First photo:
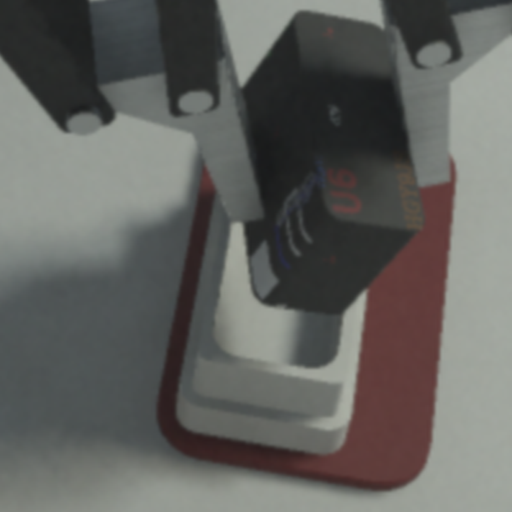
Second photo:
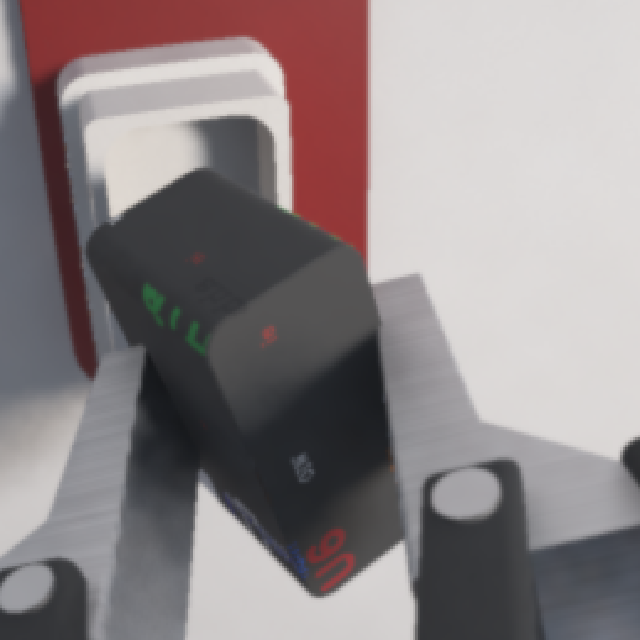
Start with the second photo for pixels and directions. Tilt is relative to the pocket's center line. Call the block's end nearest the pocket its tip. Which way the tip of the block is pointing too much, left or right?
It points too much to the left.

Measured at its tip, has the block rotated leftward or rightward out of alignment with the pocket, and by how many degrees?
Leftward, 18.9°

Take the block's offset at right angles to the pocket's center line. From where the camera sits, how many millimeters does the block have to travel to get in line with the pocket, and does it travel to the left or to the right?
1.9 mm, to the right

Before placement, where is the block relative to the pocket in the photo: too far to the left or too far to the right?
It's too far to the left.

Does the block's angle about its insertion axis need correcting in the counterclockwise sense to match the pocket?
No.
